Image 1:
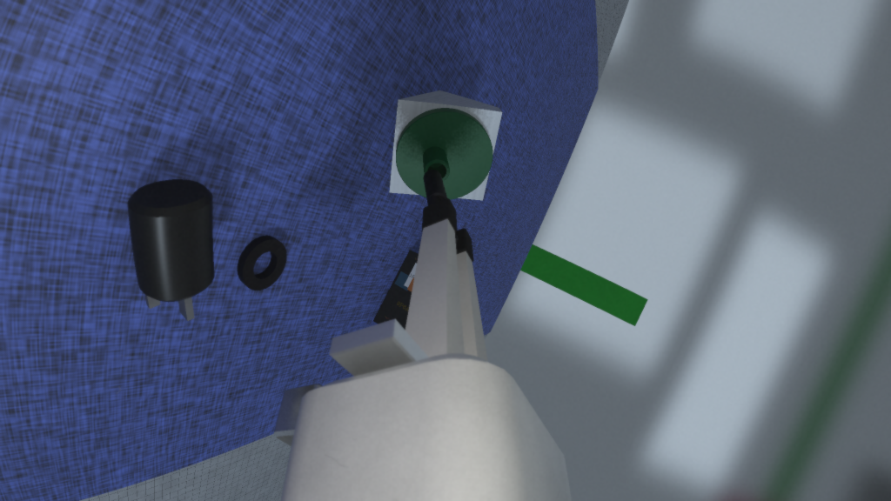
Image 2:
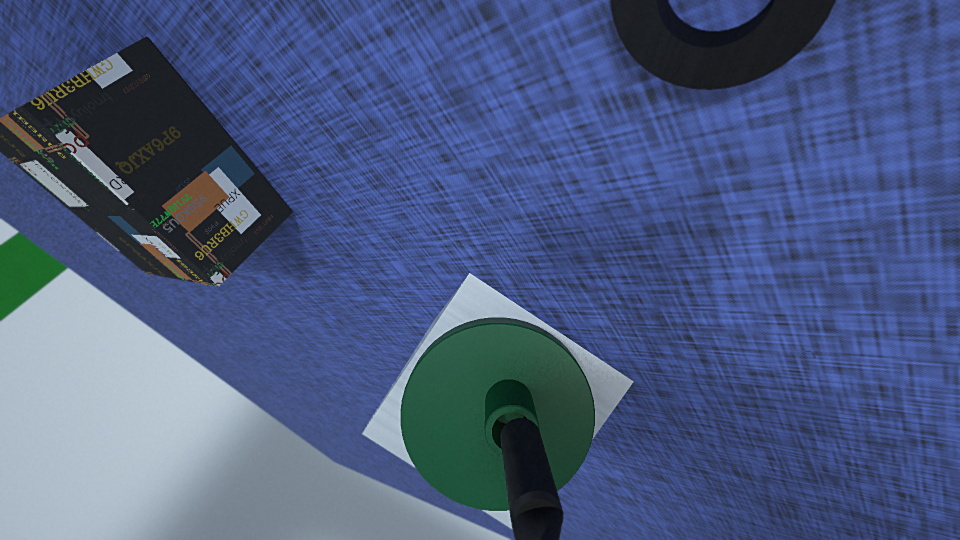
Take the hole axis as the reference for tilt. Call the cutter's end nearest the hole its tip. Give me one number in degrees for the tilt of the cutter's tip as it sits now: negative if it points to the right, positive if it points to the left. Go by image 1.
+2°
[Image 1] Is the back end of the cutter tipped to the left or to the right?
right
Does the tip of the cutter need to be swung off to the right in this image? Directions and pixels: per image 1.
Yes.
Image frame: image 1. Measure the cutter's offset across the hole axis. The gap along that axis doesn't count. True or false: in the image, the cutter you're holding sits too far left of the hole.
True
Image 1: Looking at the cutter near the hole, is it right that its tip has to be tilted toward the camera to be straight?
Yes
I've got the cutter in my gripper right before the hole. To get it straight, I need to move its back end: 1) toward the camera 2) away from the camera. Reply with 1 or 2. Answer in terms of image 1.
2
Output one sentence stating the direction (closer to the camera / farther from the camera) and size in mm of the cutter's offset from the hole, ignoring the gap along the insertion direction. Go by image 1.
The cutter is 0.7 mm closer to the camera.
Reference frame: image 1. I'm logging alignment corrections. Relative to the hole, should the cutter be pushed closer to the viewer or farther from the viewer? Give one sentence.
It should be pushed farther from the viewer.
